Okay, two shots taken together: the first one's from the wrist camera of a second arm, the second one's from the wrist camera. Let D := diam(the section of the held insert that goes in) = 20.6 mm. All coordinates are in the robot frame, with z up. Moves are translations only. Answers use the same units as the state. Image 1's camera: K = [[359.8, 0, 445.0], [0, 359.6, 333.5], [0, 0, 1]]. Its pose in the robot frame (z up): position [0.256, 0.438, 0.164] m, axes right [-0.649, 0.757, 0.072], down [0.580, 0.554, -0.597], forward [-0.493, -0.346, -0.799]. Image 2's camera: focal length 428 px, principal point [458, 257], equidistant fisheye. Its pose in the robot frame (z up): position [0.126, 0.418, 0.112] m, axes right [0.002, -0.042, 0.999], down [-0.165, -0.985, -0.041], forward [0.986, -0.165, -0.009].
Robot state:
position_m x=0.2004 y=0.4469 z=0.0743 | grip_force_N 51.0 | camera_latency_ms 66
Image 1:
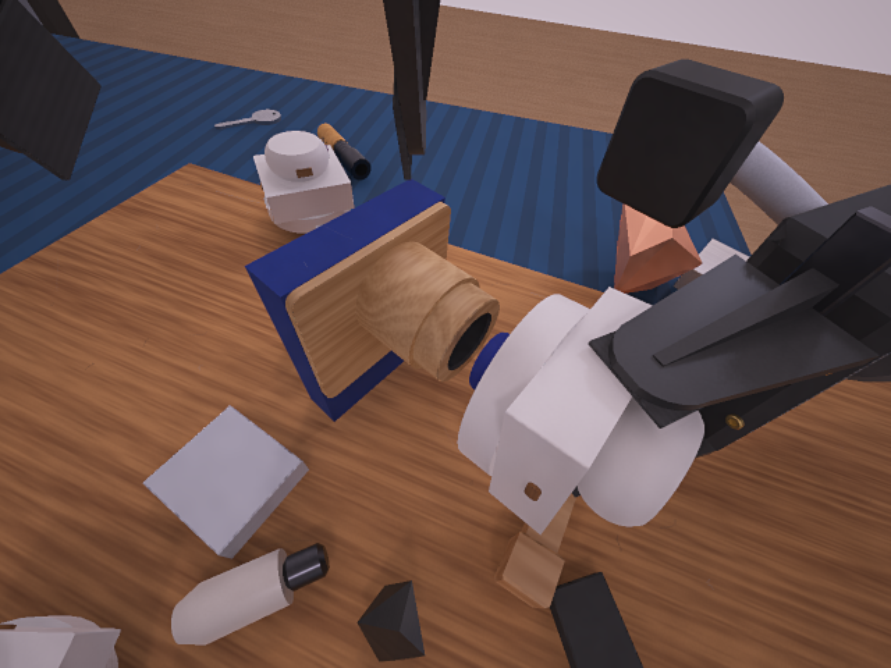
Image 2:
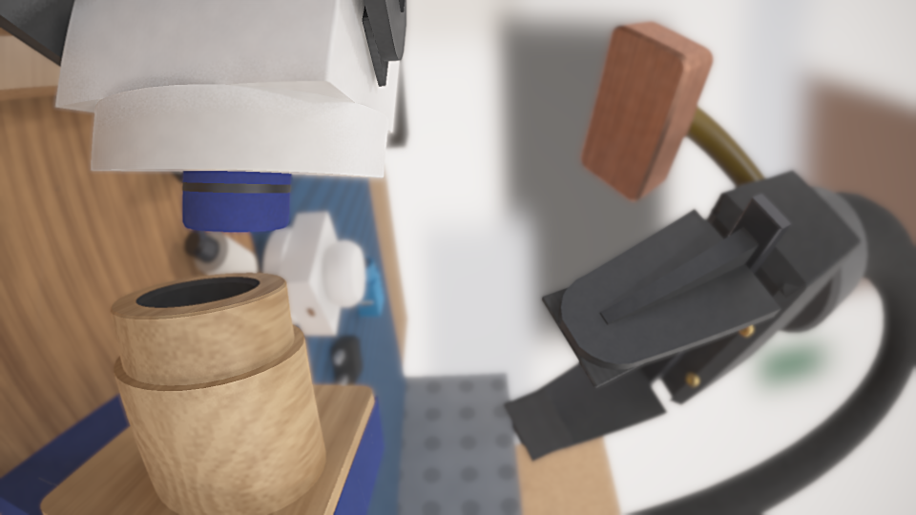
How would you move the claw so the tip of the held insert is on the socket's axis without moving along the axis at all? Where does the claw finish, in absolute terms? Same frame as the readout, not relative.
x=0.1947 y=0.4469 z=0.0677

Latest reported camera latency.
66 ms

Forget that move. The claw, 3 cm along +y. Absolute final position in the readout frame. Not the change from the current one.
x=0.2004 y=0.4769 z=0.0743
